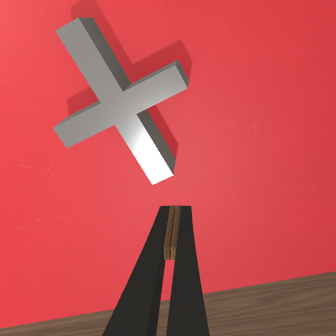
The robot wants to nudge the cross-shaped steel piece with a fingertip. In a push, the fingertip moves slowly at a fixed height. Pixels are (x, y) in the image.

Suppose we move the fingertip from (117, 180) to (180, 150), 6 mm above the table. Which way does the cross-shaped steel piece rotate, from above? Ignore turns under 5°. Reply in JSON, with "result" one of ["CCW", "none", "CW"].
{"result": "CCW"}
